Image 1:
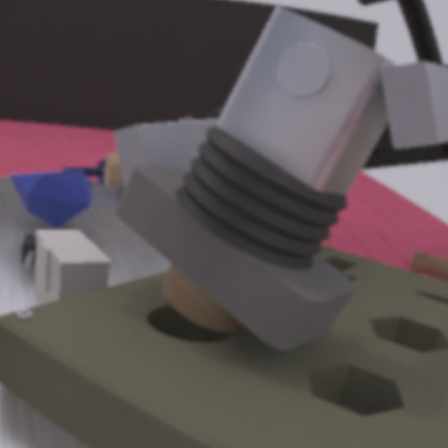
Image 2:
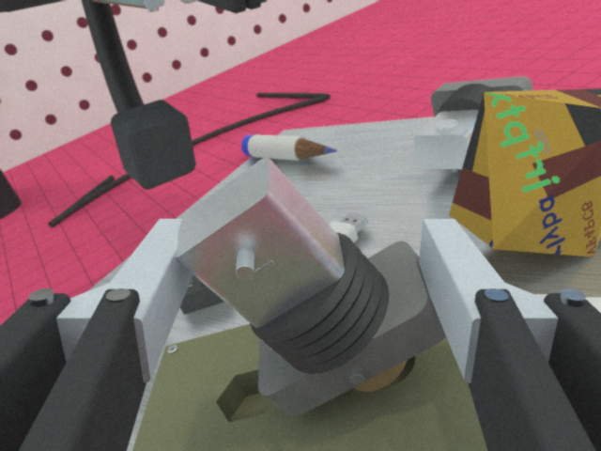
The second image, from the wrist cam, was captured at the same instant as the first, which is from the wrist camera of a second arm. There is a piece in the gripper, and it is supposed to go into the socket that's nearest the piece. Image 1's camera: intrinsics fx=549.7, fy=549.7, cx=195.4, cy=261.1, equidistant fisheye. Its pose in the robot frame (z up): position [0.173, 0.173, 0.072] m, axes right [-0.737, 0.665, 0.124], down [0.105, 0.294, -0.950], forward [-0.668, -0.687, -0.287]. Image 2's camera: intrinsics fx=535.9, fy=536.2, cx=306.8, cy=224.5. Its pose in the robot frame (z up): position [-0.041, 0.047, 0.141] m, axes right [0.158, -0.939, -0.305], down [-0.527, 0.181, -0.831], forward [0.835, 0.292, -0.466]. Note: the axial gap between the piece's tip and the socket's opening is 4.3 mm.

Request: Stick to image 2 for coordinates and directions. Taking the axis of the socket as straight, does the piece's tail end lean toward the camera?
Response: Yes
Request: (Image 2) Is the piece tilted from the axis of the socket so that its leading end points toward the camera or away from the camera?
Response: Away
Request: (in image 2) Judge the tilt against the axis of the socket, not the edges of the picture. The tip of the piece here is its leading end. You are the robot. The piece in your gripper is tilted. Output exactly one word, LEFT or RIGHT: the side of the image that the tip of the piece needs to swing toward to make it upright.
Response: LEFT
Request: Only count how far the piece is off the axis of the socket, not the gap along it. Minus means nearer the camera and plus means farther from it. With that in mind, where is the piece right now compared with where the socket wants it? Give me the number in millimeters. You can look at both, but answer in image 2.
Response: -3.2 mm
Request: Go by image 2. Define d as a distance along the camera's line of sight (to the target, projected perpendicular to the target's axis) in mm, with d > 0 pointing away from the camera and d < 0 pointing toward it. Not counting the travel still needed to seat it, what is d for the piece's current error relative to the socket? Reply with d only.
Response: -3.2
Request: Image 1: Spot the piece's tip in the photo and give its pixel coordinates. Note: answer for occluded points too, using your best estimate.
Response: x=202, y=303
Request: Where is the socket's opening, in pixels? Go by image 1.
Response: x=193, y=322
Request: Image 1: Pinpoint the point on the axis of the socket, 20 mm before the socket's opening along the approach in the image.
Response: x=203, y=245
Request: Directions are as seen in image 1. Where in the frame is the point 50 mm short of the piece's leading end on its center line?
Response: x=299, y=126
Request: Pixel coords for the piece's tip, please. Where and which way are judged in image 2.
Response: x=377, y=358
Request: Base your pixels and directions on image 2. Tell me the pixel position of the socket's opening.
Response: x=378, y=361
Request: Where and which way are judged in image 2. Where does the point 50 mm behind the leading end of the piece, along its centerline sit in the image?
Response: x=277, y=260
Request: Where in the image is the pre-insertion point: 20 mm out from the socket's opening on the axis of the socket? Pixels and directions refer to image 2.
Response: x=362, y=314
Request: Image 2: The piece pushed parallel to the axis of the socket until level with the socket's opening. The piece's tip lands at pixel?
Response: x=380, y=368
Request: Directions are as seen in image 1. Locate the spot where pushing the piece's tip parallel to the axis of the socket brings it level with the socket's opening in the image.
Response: x=200, y=319
